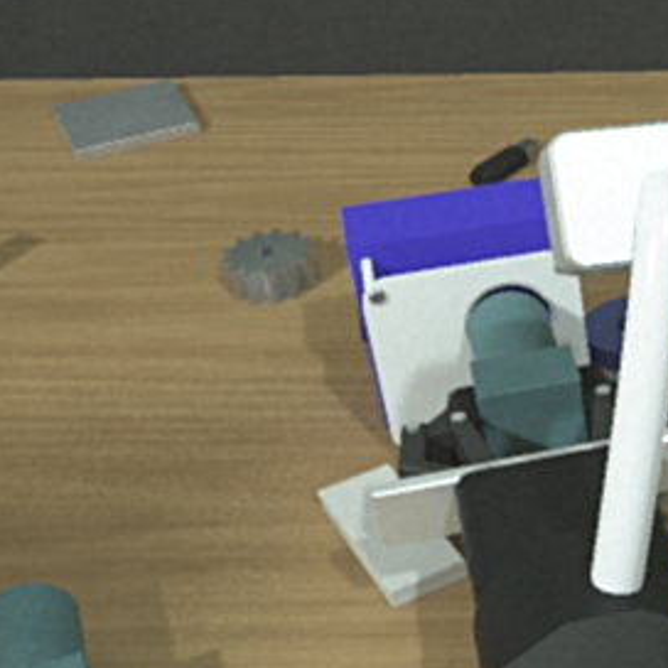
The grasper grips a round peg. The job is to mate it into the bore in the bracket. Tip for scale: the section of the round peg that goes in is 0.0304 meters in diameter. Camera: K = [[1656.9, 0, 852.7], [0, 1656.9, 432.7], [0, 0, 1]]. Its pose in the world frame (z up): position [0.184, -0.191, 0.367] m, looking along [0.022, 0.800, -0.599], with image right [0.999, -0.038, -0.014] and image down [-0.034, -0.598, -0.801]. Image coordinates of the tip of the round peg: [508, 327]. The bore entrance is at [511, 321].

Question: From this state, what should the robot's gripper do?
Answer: Shift the round peg 0.0013 m right and 0.0011 m farther from the camera. Then guide it straight in.

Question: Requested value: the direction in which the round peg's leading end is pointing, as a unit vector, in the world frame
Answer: [-0.26, 0.97, 0.00]

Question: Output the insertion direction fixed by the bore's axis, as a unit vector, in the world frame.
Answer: [-0.26, 0.97, 0.00]

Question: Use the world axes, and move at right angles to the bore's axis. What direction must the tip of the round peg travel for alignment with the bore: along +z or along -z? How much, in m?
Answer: -z, 0.0010 m

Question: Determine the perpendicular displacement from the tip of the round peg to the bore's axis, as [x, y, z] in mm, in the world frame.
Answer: [1.3, 0.4, -1.0]
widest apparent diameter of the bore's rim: 83 px
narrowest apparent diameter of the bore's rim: 69 px
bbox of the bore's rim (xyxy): [469, 286, 552, 356]
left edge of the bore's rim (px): [470, 331]
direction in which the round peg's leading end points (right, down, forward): [-0.30, -0.57, 0.77]
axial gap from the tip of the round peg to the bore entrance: 0.0049 m
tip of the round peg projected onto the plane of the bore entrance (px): [507, 320]
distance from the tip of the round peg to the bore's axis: 0.0017 m
